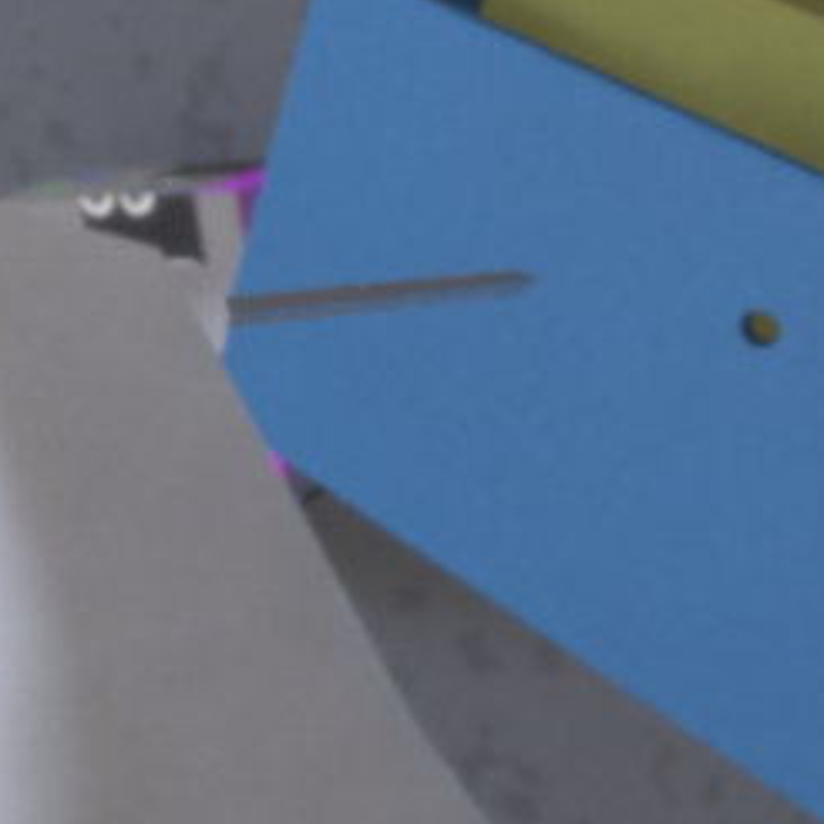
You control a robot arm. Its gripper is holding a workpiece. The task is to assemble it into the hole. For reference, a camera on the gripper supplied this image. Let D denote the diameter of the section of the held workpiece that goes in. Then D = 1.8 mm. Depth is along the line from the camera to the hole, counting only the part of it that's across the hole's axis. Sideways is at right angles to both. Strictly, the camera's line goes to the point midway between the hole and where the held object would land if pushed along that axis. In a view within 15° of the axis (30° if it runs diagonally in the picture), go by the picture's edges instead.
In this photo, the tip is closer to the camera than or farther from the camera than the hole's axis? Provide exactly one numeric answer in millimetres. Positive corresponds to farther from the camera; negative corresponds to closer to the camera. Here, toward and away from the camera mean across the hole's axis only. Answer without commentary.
1.4

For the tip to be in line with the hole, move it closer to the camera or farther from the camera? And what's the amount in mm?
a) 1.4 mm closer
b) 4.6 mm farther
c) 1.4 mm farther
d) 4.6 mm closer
a

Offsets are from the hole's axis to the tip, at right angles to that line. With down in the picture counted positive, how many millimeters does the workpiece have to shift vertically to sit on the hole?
10.0 mm

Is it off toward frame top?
Yes

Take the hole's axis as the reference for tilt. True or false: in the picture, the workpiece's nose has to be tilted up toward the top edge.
True

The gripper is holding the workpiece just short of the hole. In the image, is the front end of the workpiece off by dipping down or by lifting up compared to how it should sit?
down

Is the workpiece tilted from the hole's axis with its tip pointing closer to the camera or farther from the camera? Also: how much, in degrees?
Closer, 4°

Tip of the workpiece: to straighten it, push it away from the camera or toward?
Away

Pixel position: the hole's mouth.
(759, 330)

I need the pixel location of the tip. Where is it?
(538, 279)

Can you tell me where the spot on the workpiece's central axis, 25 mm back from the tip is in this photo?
(256, 309)

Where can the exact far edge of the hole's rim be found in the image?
(743, 338)

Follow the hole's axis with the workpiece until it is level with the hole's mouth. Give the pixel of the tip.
(665, 218)
